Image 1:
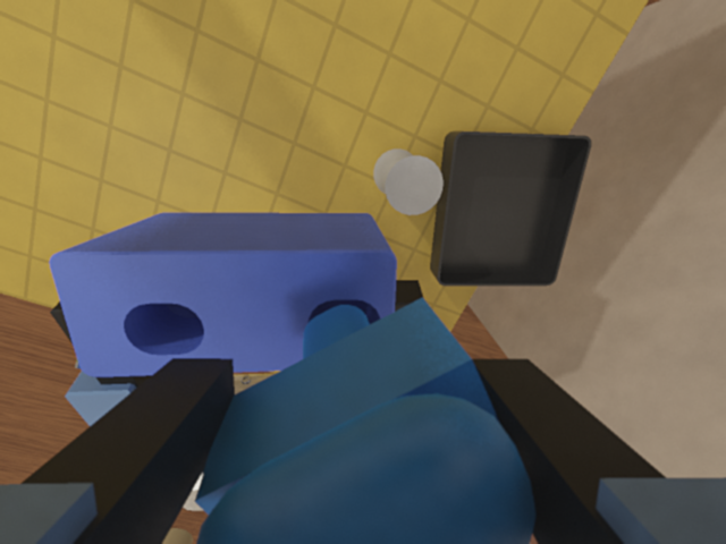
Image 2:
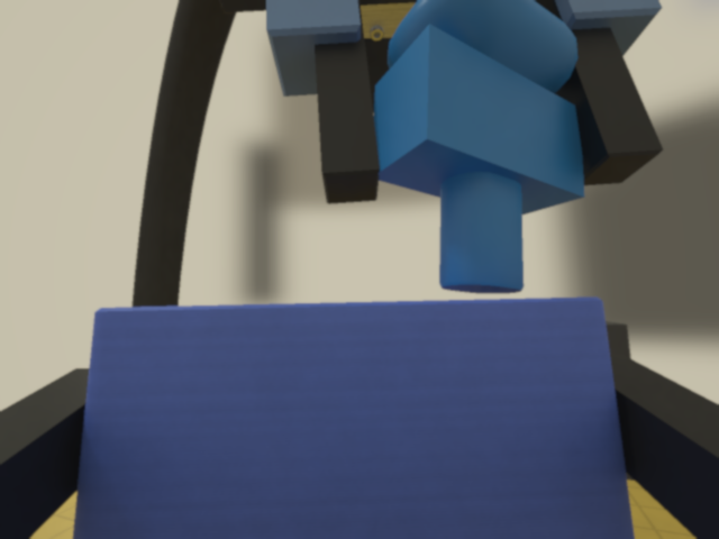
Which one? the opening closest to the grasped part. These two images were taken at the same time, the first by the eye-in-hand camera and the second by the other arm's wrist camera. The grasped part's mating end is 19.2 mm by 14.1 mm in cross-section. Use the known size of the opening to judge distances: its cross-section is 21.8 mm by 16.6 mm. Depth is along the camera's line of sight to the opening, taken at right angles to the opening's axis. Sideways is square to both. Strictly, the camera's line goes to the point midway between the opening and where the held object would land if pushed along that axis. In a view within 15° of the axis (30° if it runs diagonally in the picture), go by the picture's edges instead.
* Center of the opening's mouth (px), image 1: [344, 325]
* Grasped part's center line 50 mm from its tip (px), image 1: [363, 486]

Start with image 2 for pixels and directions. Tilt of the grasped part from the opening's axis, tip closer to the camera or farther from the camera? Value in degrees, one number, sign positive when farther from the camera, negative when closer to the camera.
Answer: -2
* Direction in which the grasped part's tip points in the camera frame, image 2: [-0.05, 0.99, -0.16]

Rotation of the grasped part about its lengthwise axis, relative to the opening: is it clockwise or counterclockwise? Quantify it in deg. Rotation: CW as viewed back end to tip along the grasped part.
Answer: Counterclockwise, 27°

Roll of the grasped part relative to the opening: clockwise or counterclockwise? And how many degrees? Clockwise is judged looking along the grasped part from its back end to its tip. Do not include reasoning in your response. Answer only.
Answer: Counterclockwise, 27°
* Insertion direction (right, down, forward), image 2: [0.02, 0.99, -0.16]
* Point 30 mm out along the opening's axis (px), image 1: [349, 391]

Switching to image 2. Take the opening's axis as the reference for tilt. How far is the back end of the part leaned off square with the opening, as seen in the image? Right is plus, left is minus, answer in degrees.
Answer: 4°

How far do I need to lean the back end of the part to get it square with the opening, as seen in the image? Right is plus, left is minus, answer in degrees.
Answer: -4°

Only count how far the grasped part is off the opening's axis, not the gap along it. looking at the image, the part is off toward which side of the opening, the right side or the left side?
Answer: the left side

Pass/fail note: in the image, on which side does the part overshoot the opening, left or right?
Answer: Left
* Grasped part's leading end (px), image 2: [480, 289]
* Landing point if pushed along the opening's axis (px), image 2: [482, 303]
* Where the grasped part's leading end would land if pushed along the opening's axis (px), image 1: [335, 324]

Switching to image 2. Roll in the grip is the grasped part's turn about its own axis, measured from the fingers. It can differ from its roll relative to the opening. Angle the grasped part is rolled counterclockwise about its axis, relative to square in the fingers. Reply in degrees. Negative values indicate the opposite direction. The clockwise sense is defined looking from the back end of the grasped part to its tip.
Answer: 27
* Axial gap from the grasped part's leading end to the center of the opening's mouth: 3.2 mm
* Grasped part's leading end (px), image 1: [335, 329]
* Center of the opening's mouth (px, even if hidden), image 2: [494, 303]
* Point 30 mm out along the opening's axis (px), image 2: [483, 175]

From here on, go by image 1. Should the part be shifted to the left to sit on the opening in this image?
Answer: No
